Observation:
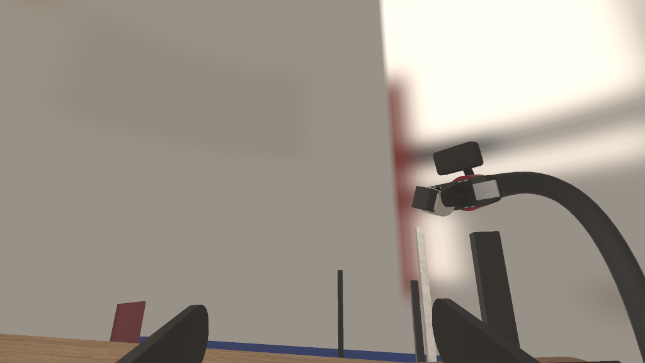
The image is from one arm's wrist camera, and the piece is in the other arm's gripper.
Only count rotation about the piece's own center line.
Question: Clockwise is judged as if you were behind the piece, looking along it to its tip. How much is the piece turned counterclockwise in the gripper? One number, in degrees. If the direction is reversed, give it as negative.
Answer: +20.9
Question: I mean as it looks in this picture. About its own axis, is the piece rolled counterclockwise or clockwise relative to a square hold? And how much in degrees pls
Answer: clockwise, 20.9 deg
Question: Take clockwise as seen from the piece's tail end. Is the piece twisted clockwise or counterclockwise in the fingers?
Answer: counterclockwise
